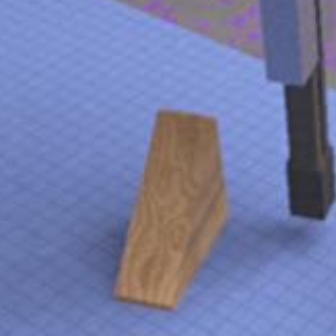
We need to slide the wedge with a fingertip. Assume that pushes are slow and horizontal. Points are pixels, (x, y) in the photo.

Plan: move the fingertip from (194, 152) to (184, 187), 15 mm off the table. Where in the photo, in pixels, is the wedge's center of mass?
(177, 209)

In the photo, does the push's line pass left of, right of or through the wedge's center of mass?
Through it

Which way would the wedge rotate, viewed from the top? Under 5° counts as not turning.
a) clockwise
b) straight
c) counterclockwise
b
